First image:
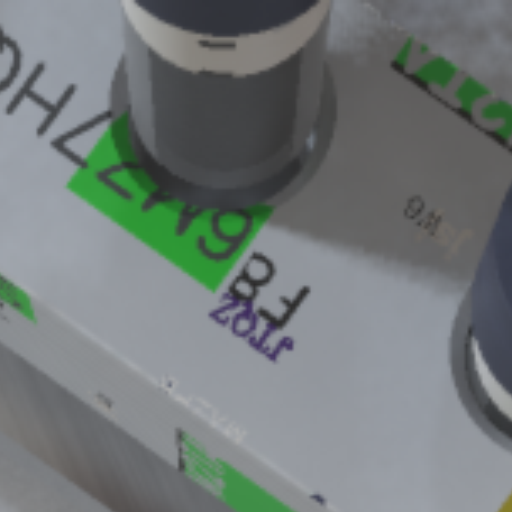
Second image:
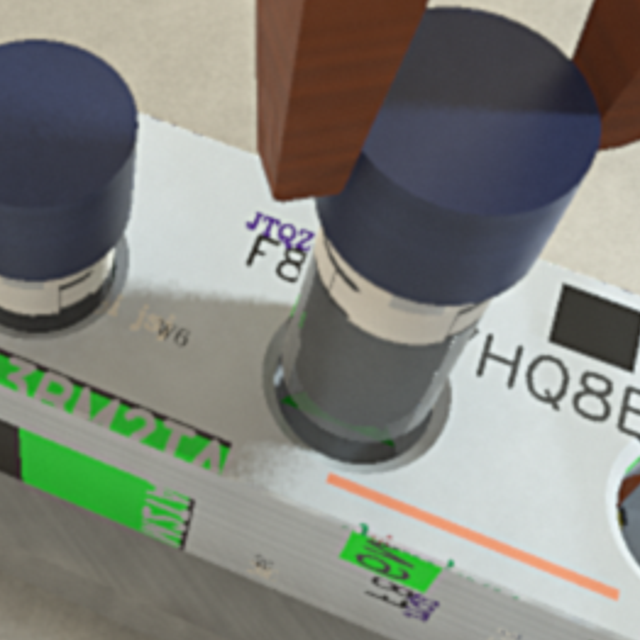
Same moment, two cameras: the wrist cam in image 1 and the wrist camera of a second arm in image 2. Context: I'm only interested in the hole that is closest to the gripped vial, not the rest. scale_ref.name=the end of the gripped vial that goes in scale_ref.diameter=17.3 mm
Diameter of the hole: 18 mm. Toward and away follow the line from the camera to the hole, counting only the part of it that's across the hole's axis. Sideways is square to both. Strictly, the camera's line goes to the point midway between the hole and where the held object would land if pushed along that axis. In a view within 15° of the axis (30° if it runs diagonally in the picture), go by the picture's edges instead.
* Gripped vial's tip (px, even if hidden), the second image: (358, 370)
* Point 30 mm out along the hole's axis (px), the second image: (413, 247)
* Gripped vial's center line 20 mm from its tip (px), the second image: (395, 283)
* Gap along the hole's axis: 2.6 mm
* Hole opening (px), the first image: (222, 108)
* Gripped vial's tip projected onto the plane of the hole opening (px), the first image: (224, 111)
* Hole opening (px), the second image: (356, 382)

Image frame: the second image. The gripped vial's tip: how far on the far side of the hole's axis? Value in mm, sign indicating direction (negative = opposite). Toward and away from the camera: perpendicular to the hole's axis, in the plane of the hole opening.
0.1
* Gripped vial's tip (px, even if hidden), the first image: (224, 99)
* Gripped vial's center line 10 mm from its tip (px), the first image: (225, 50)
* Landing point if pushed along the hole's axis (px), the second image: (354, 380)

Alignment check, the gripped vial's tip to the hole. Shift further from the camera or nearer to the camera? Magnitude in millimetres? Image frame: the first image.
0.2 mm further

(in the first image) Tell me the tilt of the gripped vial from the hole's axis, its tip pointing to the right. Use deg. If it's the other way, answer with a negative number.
0
